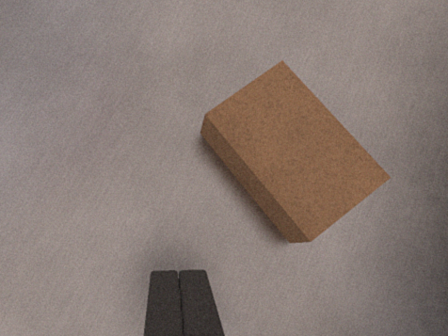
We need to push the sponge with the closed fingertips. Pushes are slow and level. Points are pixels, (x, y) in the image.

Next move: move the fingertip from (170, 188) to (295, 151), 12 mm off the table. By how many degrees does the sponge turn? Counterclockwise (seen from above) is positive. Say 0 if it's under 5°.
0
